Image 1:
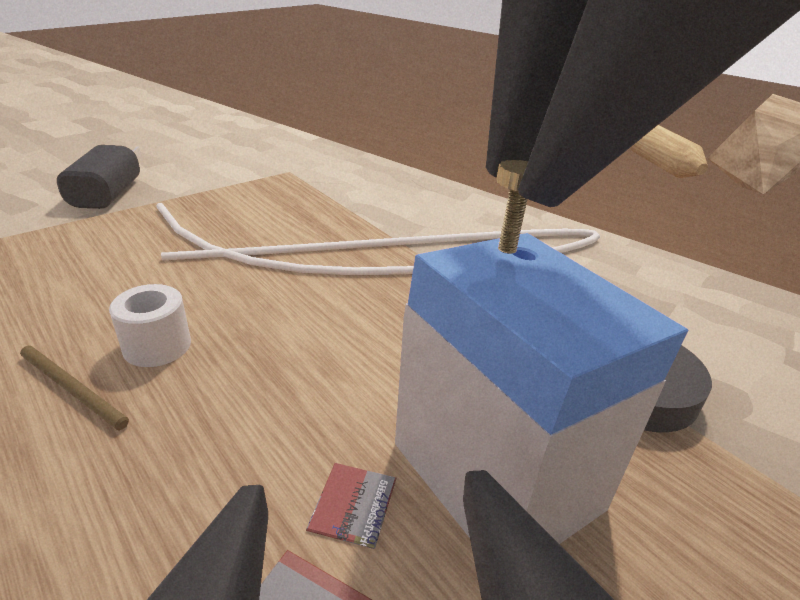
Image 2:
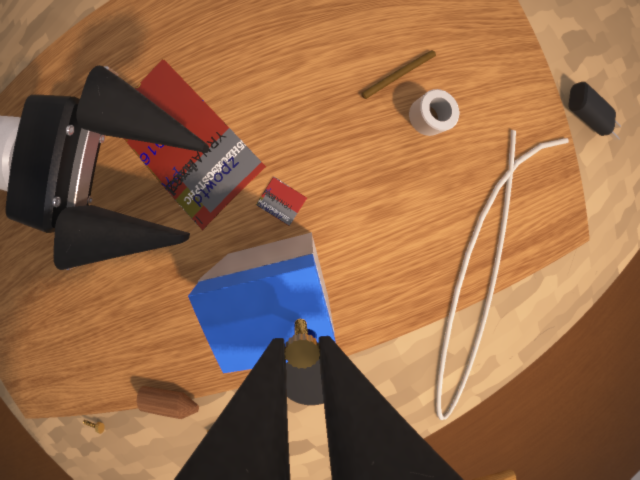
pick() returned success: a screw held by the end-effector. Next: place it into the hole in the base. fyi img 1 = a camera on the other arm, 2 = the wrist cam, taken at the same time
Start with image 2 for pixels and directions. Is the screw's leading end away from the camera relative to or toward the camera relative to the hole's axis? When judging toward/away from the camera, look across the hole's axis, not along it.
Toward

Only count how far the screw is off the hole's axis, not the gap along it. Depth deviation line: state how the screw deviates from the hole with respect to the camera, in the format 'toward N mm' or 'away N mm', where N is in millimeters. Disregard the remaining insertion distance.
toward 7.9 mm

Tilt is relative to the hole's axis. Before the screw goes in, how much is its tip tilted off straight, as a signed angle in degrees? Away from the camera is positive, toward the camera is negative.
+2°

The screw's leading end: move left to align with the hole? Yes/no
No

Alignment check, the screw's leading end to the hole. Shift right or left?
Right

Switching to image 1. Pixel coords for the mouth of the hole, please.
(524, 253)

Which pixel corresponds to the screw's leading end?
(507, 250)

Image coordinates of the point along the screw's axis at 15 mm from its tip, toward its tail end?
(518, 195)

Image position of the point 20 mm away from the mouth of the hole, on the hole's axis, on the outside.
(544, 183)

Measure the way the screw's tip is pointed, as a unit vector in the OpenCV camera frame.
[-0.08, 0.85, 0.52]

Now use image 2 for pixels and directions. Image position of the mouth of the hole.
(307, 336)

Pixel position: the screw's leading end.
(300, 323)

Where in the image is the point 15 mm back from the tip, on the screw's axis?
(301, 343)

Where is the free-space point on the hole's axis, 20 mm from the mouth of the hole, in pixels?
(309, 365)

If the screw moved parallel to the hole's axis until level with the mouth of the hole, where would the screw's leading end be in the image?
(300, 320)

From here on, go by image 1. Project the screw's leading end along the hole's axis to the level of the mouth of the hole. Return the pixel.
(504, 259)
